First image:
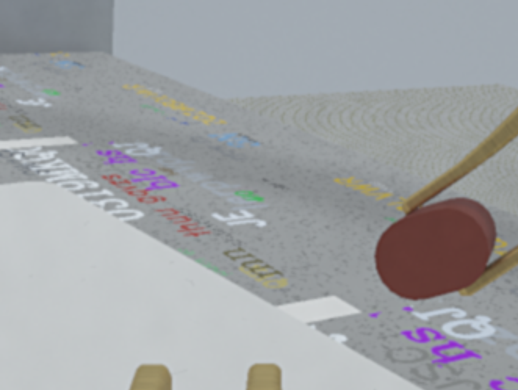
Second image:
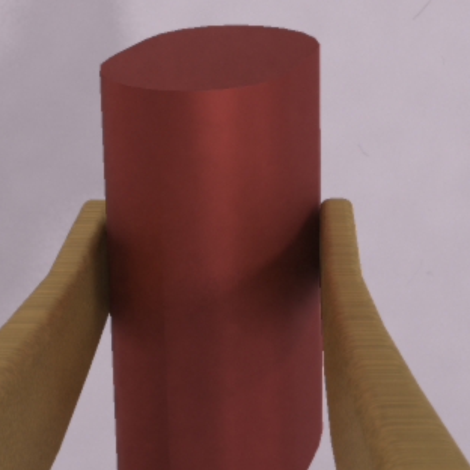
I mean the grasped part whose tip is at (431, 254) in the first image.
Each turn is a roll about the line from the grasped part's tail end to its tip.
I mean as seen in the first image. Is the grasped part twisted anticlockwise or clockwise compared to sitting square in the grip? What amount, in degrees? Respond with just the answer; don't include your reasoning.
Clockwise, 18.1°

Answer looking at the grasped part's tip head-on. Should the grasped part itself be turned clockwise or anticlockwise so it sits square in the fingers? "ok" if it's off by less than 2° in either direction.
Anticlockwise

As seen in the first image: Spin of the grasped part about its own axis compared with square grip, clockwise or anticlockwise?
Clockwise

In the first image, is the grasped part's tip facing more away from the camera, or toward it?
Toward
